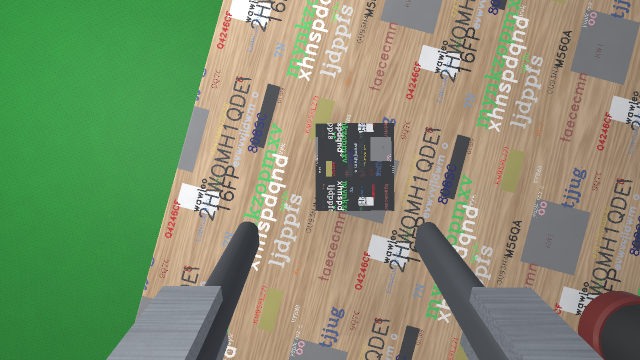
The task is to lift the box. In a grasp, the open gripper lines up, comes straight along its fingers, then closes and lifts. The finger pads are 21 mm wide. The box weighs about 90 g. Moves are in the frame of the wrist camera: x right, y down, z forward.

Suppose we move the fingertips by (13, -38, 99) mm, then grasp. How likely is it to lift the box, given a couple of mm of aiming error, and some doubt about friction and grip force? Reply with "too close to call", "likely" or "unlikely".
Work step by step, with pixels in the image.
Open fingertips: (294, 176) and (393, 177)
Their height above the table: 45 mm
Way in: clear.
The fingers overlap it by 23 mm from their tips.
Width at the pads: 70 mm
Once gripped, the pads press on it head-on.
Weight: about 90 g
Center of mass: (351, 168)
The pads can hold that.
Answer: likely
